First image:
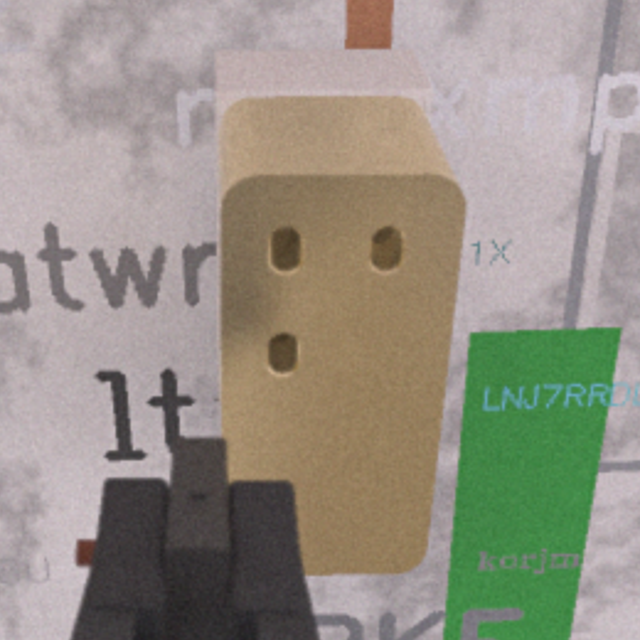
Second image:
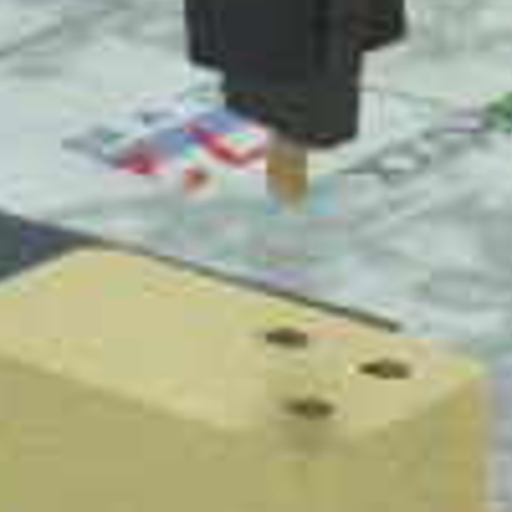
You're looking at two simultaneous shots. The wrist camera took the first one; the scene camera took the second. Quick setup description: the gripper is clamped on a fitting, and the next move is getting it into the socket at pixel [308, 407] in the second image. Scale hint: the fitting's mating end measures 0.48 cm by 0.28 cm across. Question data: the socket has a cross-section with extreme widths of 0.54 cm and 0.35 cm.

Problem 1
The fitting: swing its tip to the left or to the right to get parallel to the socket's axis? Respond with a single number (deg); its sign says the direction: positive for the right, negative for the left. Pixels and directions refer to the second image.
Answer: 5
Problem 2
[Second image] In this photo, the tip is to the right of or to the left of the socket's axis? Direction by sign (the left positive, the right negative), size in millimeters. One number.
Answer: 1.3
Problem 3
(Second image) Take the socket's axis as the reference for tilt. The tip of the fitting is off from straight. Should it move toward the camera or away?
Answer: toward
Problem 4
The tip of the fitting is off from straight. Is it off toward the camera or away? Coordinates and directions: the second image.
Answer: away
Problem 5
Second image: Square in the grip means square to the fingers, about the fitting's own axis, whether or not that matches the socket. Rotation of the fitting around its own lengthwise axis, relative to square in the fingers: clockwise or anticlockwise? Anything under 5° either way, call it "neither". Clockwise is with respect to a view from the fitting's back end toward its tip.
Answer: neither
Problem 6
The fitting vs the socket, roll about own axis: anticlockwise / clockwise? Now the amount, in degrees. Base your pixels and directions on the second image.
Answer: 2° clockwise
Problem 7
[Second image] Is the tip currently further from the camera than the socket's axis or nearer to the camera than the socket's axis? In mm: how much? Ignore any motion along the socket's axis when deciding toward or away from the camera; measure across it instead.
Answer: 30.2 mm further
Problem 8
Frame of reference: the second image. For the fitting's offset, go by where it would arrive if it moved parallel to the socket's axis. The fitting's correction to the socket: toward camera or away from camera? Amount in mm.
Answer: Toward camera, 30.2 mm.
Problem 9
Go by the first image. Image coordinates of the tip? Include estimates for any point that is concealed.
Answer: [199, 462]
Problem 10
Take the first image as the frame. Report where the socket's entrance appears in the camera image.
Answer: [386, 250]
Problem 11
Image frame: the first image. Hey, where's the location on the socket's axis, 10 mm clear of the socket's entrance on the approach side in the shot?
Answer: [398, 289]
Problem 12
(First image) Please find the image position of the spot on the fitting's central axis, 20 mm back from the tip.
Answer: [197, 553]
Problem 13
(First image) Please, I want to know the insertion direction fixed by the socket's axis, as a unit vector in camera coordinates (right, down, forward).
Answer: [0.00, -0.55, 0.84]
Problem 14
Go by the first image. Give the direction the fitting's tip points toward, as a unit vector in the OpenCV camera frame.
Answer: [-0.01, -0.44, 0.90]
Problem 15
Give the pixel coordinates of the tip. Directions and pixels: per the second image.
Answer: [285, 194]
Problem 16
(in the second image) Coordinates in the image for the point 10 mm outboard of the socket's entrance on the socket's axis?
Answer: [304, 310]
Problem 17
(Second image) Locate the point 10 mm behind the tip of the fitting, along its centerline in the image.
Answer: [290, 105]
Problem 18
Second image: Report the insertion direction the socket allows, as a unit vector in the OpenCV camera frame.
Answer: [0.02, 0.94, 0.35]
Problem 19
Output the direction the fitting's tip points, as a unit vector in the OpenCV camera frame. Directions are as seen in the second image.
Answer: [-0.07, 0.90, 0.42]
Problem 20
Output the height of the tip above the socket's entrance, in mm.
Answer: 10.3
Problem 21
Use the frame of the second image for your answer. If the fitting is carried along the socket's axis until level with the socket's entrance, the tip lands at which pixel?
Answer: [289, 288]
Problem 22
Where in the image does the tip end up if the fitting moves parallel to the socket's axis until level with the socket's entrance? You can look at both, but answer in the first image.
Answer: [200, 415]
